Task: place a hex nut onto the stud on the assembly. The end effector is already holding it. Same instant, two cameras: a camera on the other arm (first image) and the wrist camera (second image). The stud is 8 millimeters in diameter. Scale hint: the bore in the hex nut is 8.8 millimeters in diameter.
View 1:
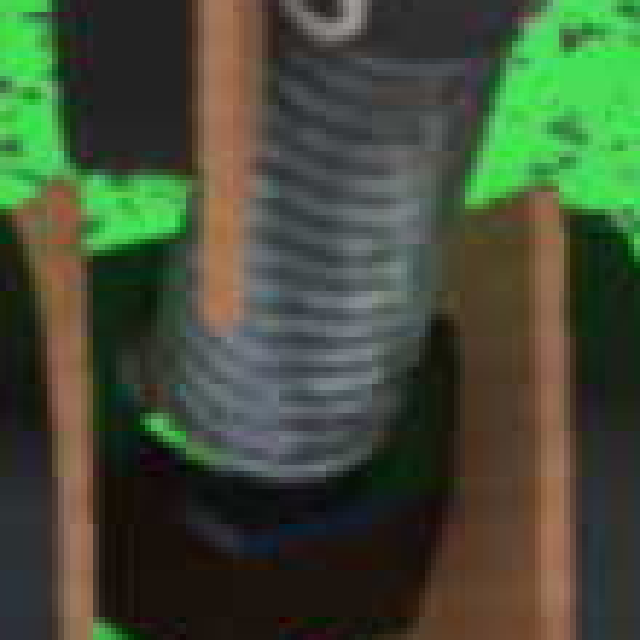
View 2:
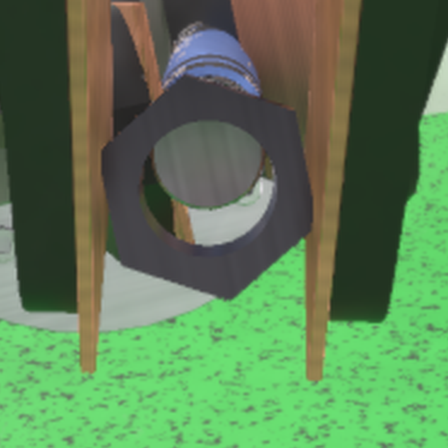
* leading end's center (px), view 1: (257, 368)
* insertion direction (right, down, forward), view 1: [0.15, -0.66, -0.74]
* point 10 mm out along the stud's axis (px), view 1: (213, 581)
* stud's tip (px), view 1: (270, 384)
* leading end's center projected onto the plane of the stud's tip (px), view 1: (264, 343)
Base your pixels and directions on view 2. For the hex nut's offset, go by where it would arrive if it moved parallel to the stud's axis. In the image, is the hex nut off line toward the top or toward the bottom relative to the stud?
Toward the bottom
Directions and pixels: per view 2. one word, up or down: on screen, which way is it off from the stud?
down
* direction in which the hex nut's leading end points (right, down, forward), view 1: [0.14, -0.70, -0.70]
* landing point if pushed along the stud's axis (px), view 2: (207, 178)
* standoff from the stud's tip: 1.2 mm
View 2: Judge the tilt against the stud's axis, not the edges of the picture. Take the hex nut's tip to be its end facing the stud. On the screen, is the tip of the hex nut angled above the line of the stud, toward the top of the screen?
No
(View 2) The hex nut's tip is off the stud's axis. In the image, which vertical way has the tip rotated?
Down
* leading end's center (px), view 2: (207, 180)
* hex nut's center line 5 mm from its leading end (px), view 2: (207, 187)
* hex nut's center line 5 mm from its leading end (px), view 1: (230, 475)
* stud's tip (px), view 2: (207, 154)
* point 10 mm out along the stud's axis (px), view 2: (206, 173)
